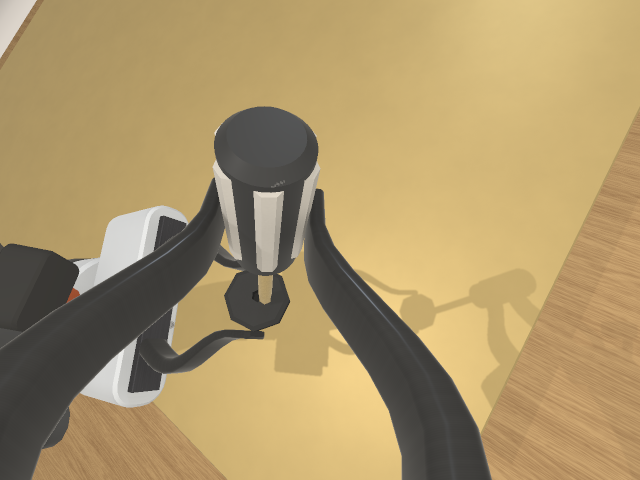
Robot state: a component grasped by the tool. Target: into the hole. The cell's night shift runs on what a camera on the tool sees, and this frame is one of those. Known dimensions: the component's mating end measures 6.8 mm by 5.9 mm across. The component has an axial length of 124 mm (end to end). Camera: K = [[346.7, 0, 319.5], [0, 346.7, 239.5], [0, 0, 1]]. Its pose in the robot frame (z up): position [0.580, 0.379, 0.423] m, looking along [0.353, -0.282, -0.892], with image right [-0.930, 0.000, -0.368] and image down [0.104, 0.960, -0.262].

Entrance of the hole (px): [258, 295]
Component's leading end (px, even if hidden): [265, 298]
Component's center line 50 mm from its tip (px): [265, 262]
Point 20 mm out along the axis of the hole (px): [253, 291]
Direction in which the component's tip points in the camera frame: [-0.14, 0.44, 0.88]
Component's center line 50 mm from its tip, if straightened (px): [253, 286]
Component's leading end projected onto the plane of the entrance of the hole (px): [265, 299]
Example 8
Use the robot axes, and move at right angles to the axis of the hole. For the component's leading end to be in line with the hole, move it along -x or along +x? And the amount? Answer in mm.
+x, 3.8 mm
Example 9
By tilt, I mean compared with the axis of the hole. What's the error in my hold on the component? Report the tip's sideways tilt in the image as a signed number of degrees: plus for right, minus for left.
-5.1°
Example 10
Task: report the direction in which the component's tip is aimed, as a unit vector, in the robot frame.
[0.49, 0.18, -0.85]
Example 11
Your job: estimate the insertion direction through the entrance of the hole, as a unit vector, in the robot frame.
[0.42, -0.02, -0.91]
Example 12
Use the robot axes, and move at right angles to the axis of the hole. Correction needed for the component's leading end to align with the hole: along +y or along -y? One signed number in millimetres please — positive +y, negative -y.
-1.7
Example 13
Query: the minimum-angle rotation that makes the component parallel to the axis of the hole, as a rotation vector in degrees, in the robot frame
[-10, 5, -5]
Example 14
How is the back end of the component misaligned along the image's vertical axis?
Tilted up
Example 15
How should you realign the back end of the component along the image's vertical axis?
Tilt it down
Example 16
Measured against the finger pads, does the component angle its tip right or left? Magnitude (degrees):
0.0 deg
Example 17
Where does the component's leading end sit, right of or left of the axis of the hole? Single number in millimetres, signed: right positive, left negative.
+4.3
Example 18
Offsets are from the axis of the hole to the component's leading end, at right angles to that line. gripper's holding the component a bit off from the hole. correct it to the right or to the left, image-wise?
to the left
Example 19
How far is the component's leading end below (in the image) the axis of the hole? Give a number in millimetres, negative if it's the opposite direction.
+1.8
